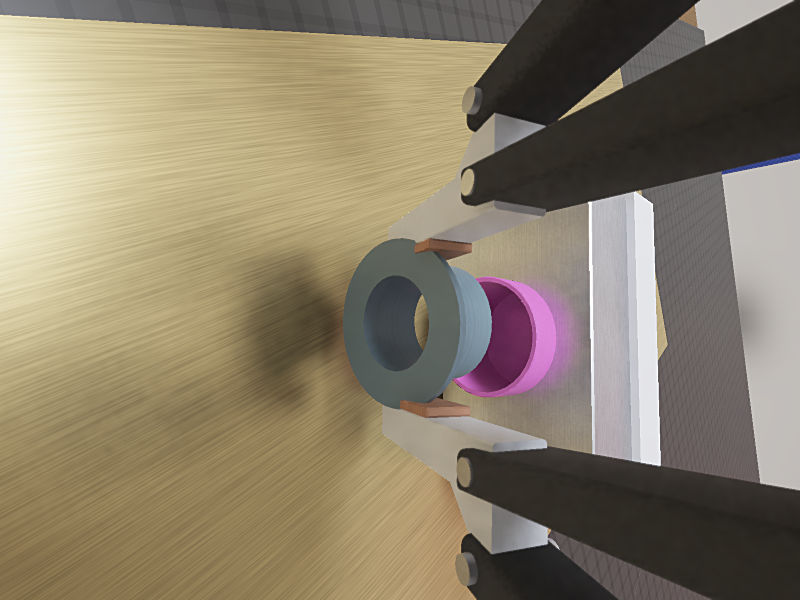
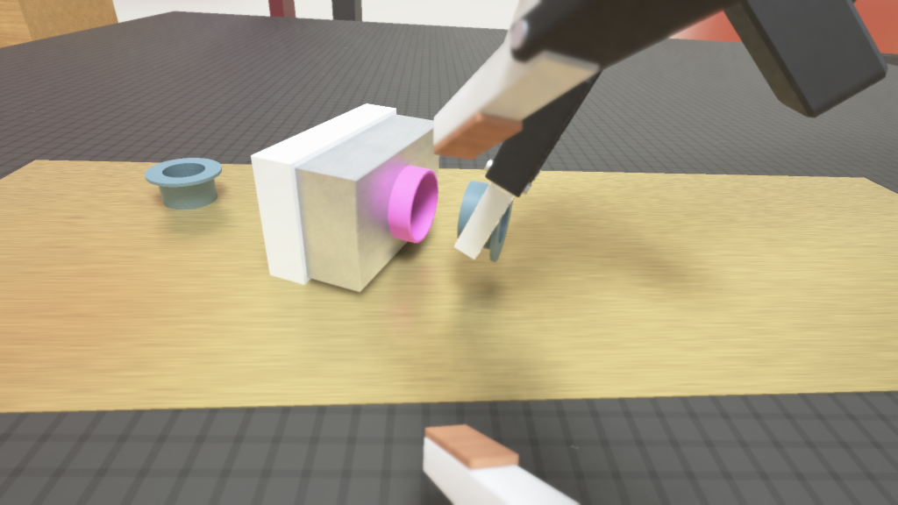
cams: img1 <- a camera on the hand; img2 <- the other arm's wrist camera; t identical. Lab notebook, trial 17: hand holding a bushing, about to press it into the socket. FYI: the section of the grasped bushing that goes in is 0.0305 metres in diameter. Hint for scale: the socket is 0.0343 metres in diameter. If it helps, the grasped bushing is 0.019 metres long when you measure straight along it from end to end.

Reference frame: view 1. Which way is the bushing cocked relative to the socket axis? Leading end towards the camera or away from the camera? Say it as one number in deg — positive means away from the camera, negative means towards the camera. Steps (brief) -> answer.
Leading end at [444, 322]
10 mm back along its center line: [419, 322]
If it were straight, that would be at [419, 320]
The difference has a component of 0.5 px away from the camera
At about 2.86 px/mm, that's 0.5 / 2.86 = 0.2 mm
Its rear end leans asin(0.2 / 10) = 1° that way, so its leading end points towards the camera
Answer: -1
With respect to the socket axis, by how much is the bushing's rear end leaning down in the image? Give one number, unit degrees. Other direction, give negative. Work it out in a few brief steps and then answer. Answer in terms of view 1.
Leading end at [444, 322]
10 mm back along its center line: [419, 322]
If it were straight, that would be at [419, 320]
The difference has a component of 2.4 px down in the image
At about 3.92 px/mm, that's 2.4 / 3.92 = 0.6 mm
Its rear end leans asin(0.6 / 10) = 3° that way, so its leading end points up in the image
Answer: 3
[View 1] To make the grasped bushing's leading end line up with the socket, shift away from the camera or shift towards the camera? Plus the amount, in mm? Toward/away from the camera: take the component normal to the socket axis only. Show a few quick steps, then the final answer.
View 1: leading end at [444, 322], socket at [482, 336]
View 2: leading end at [466, 211], socket at [424, 206]
Let g be the gap along the axis, d the offset away from view 1's camera, and s the offset downward in view 1
s ≈ -3.3 mm
In view 1 it looks 10.2 mm out along the axis: 0.58 g + 0.82 d + 0.02 s = 10.2
In view 2 it looks 20.1 mm out along the axis: 0.94 g + 0.14 d + 0.31 s = 20.1
Solving: g = 23.0 mm, d = -3.8 mm
Answer: Away, 3.8 mm
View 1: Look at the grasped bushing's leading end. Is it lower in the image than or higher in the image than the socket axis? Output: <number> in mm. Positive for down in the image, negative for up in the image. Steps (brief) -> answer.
Leading end at [444, 322], socket at [482, 336]
Gap along the axis ≈ 23.0 mm
Pushed straight in, it lands at [493, 326]
Its miss has a component of 10.8 px up in the image
Scale that way ≈ 3.25 px/mm
Offset = 10.8 / 3.25 = 3.3 mm
Answer: -3.3
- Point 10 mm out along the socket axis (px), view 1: [462, 335]
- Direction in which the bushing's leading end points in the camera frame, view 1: [0.72, 0.03, 0.69]
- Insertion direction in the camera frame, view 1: [0.70, 0.09, 0.70]
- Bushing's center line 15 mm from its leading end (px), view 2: [496, 218]
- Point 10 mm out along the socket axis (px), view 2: [443, 210]
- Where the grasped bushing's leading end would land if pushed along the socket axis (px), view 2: [422, 202]
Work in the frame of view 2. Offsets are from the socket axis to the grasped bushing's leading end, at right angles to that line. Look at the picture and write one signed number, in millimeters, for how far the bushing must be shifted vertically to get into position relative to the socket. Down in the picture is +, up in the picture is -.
+2.0 mm
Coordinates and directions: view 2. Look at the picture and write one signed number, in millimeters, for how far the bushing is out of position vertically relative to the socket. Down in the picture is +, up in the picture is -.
-2.0 mm
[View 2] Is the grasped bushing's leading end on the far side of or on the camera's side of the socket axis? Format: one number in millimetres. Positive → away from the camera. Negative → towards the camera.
-4.5
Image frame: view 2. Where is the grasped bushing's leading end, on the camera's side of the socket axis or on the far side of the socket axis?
Camera's side
